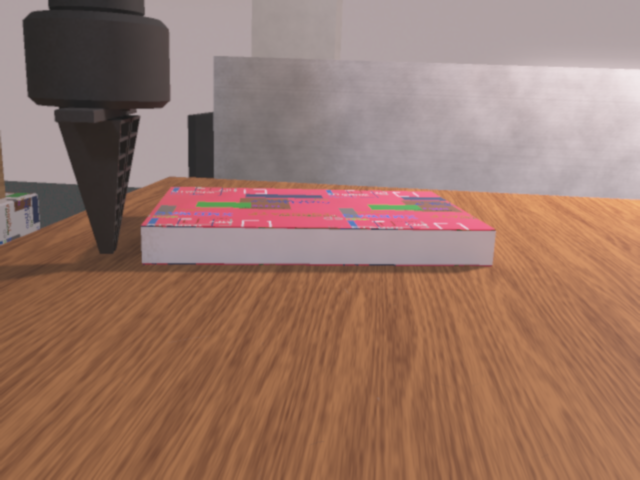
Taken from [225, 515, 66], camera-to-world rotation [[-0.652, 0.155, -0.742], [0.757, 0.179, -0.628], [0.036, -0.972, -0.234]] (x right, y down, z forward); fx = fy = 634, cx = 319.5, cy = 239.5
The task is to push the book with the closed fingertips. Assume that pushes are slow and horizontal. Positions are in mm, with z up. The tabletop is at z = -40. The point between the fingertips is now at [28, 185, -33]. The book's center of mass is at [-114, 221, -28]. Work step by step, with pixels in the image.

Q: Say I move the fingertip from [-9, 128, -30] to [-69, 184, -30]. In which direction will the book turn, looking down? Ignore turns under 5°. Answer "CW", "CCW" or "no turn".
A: Center of mass: [312, 221]
Path: [111, 223] to [230, 224]
Looking along the push, its line passes 3 mm right of the center of mass.
That leaves almost no lever to turn it.
Answer: no turn
